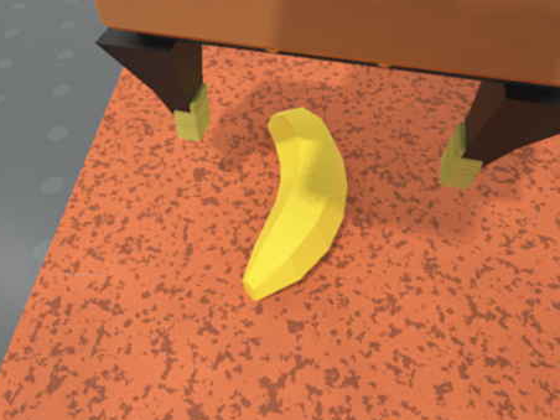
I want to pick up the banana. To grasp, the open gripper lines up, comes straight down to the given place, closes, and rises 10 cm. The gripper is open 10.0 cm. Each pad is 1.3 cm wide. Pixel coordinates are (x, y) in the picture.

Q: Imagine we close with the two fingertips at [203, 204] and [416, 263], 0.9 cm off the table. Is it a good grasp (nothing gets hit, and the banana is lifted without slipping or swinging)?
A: Yes
